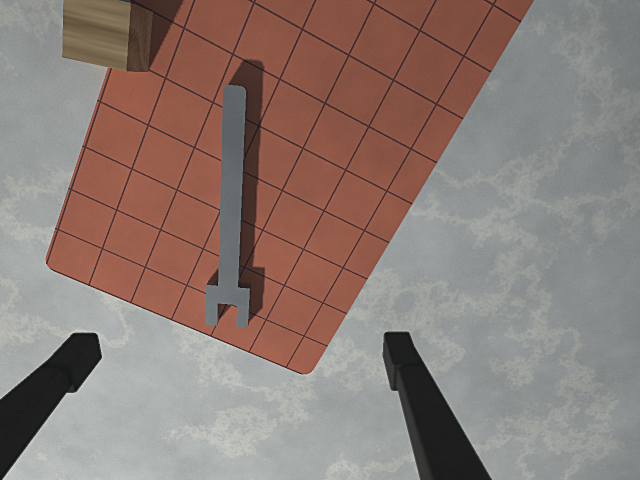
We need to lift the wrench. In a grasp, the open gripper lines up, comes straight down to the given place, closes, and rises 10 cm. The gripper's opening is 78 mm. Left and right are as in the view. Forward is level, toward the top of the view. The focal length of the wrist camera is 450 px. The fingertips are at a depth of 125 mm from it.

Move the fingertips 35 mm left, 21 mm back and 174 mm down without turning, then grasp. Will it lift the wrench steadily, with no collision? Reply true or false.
true
